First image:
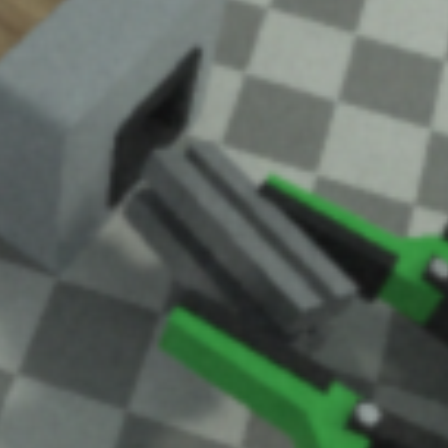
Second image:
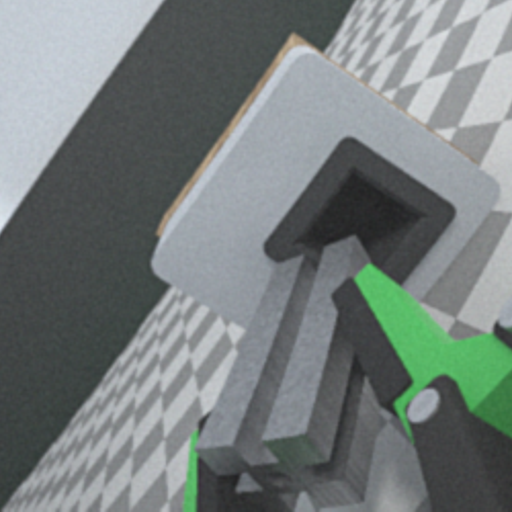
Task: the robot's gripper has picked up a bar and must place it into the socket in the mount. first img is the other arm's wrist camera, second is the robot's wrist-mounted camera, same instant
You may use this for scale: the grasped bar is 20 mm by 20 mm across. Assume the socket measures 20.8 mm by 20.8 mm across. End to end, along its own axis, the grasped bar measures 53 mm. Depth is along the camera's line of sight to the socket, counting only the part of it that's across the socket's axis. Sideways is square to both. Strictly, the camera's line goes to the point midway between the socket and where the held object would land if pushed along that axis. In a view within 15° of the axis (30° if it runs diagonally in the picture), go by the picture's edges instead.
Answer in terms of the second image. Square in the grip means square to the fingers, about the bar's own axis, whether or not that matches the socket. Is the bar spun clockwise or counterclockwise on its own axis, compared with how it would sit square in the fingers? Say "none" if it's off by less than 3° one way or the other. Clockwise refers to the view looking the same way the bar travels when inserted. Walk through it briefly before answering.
Across its leading end, its midline runs from [297, 296] to [376, 269]
Square in the fingers, that would run from [306, 306] to [367, 259]
So it's rolled about 19° clockwise
Final answer: clockwise
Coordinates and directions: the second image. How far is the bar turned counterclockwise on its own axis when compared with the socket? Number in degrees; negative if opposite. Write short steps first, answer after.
Across its leading end, its midline runs from [297, 296] to [376, 269]
Matched to the socket, that would run from [309, 308] to [363, 256]
So it's rolled about 25° clockwise
Final answer: -25
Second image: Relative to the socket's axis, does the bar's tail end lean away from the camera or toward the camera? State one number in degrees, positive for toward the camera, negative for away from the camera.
-7
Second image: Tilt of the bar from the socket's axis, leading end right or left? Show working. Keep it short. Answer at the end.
Leading end at [335, 284]
50 mm back along its center line: [282, 466]
If it were straight, that would be at [372, 426]
The difference has a component of 101.8 px left
At about 6.57 px/mm, that's 101.8 / 6.57 = 15.5 mm
Its tail end leans asin(15.5 / 50) = 18° that way, so its leading end points right
Final answer: right
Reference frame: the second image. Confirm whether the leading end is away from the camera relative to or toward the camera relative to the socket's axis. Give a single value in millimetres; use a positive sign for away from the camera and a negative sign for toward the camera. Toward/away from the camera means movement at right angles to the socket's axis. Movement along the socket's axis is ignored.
5.3
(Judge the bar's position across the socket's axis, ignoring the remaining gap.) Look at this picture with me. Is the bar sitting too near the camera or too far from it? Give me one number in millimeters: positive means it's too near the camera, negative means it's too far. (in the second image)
-5.3 mm
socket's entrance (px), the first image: [156, 130]
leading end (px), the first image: [166, 176]
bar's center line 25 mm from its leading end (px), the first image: [231, 246]
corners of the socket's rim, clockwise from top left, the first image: [184, 79], [175, 129], [128, 180], [135, 131]
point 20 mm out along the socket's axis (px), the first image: [223, 172]
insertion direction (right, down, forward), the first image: [-0.82, -0.51, 0.28]
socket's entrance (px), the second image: [361, 232]
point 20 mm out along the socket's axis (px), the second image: [377, 268]
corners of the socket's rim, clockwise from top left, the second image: [353, 174], [422, 219], [368, 286], [299, 244]
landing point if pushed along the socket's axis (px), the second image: [330, 265]
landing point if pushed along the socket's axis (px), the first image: [131, 155]
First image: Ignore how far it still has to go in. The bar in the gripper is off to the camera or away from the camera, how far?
To the camera, 6.8 mm.
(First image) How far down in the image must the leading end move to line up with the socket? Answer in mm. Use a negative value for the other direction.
-8.4
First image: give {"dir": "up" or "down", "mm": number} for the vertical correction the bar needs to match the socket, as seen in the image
{"dir": "up", "mm": 8.4}
